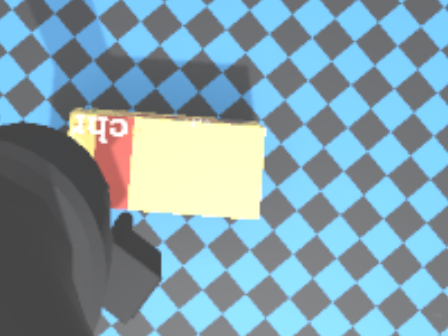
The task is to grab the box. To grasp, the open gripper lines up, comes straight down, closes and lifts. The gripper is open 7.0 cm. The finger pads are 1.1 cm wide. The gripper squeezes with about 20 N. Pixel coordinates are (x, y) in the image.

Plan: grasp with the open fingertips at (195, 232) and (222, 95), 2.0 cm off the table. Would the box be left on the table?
No.
